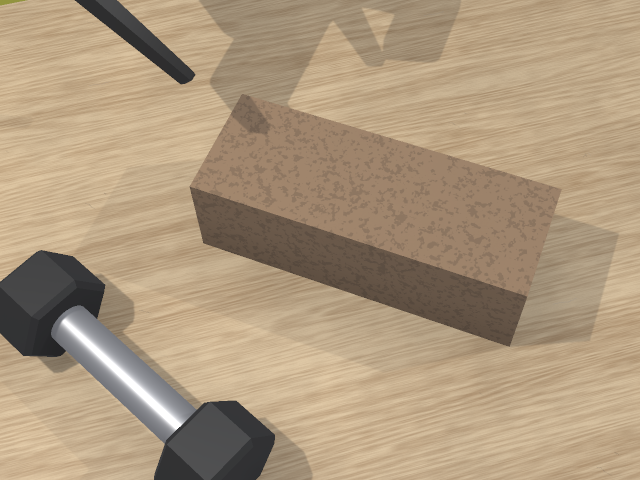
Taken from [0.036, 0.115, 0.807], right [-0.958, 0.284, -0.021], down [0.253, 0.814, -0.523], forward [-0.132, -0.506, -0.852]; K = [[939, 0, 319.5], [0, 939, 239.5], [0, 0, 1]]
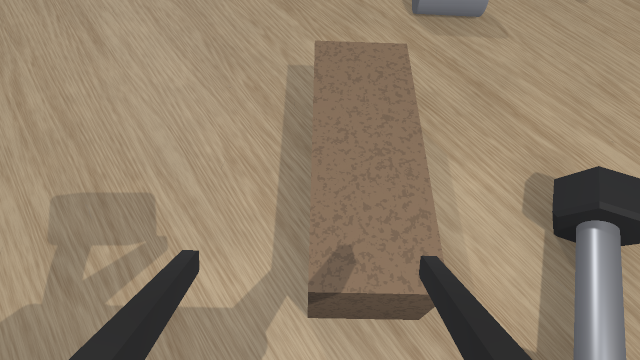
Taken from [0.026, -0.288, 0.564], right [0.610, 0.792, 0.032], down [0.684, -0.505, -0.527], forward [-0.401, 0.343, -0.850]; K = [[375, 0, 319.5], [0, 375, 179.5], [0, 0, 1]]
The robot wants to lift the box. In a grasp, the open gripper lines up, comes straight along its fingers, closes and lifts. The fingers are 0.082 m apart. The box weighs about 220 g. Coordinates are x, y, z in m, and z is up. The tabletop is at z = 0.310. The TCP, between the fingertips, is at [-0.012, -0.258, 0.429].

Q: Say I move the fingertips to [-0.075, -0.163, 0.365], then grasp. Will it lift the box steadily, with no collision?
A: Yes

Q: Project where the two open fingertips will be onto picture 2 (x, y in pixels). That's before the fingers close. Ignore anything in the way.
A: [305, 138] and [426, 142]

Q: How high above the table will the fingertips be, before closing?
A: 0.055 m
